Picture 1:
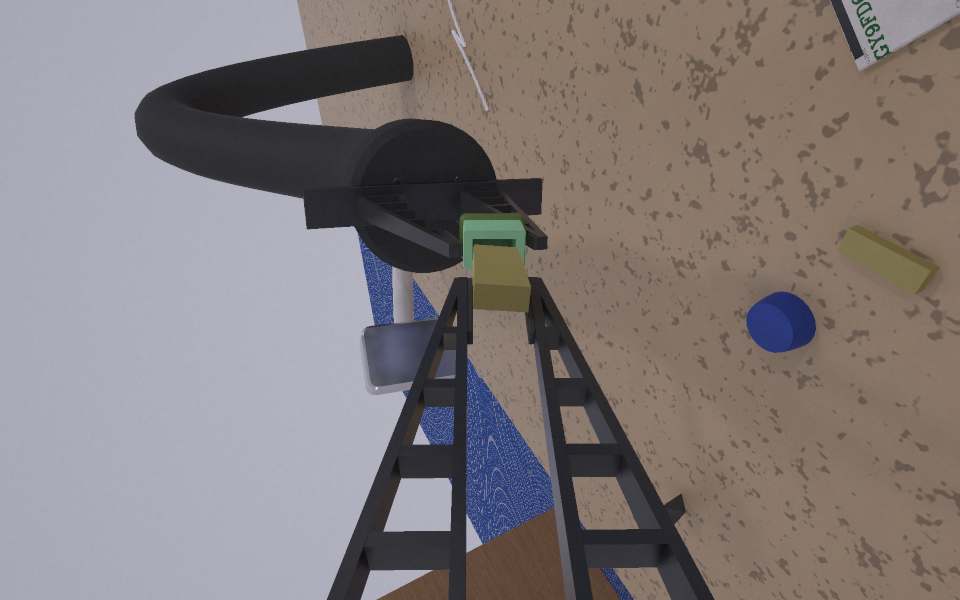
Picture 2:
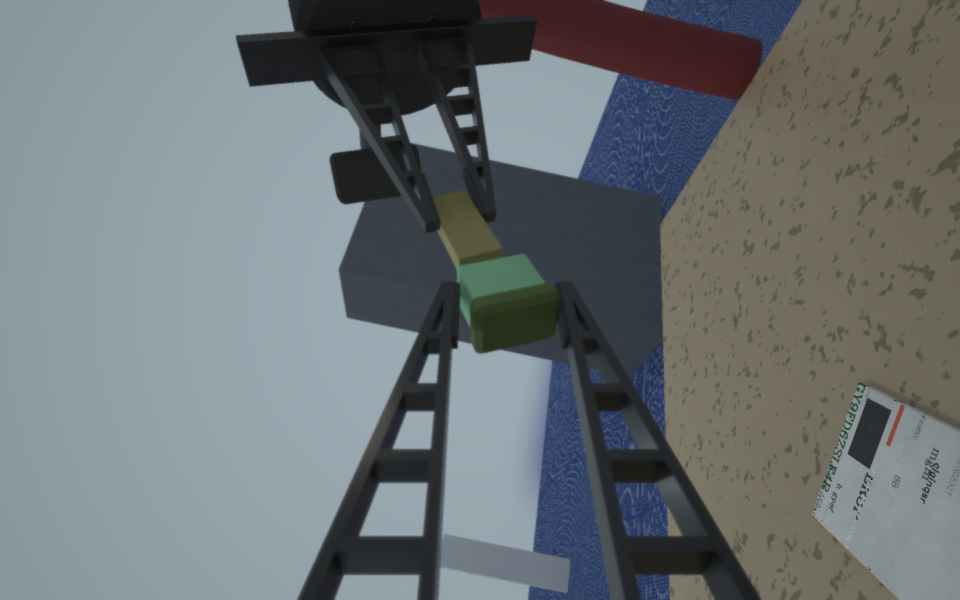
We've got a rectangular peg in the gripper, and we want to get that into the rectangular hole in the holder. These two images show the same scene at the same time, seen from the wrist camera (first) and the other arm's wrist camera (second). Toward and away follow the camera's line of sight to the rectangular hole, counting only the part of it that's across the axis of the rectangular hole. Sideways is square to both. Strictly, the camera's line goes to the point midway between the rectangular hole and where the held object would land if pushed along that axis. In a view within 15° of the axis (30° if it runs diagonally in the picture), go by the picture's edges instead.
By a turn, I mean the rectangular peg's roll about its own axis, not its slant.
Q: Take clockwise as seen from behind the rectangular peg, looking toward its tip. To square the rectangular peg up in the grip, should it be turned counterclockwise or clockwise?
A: counterclockwise
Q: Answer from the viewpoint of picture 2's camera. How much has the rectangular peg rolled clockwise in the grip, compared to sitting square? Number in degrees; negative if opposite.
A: -4
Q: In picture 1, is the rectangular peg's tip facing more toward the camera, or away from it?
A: away
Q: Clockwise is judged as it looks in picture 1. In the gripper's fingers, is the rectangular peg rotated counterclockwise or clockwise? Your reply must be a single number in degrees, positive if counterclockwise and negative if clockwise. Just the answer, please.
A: -4
